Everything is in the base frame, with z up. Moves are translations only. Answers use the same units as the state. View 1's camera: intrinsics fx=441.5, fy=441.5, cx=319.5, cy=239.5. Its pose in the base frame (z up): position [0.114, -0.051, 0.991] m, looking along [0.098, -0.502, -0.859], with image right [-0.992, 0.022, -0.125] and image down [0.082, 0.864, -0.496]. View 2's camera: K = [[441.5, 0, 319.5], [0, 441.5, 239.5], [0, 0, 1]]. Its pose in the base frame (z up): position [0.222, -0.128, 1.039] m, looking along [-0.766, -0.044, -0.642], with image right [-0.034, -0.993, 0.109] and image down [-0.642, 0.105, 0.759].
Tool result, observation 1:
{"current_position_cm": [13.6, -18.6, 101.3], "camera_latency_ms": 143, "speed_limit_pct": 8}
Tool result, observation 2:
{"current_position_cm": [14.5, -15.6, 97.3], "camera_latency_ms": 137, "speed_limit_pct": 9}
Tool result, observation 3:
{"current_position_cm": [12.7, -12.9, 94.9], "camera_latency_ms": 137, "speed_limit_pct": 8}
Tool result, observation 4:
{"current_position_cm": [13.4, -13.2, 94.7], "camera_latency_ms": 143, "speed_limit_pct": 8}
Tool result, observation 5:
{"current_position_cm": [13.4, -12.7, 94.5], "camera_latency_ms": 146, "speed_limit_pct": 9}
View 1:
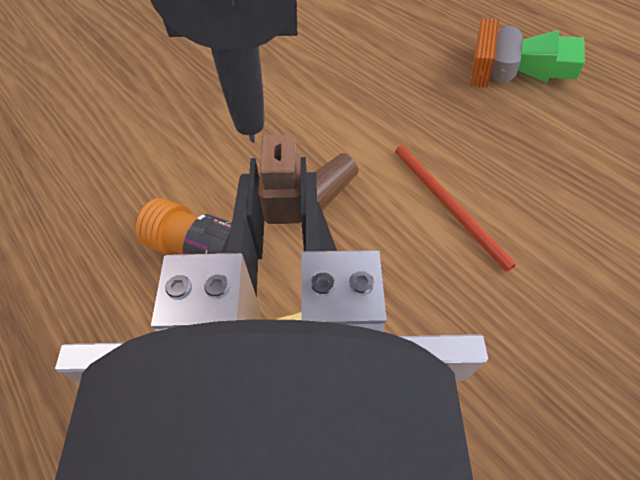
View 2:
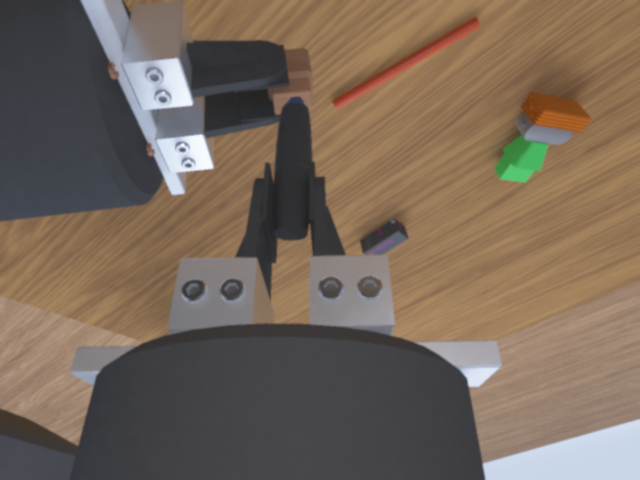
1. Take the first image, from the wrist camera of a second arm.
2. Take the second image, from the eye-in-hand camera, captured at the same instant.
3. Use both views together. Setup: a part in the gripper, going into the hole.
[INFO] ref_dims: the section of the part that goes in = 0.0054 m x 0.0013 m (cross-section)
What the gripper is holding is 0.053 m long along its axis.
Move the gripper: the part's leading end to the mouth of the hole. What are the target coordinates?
[12.9, -12.6, 94.0]
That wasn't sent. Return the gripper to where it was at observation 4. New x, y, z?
[13.4, -13.2, 94.7]
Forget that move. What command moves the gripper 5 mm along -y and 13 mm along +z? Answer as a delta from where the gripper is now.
[0.0, -0.5, 1.3]
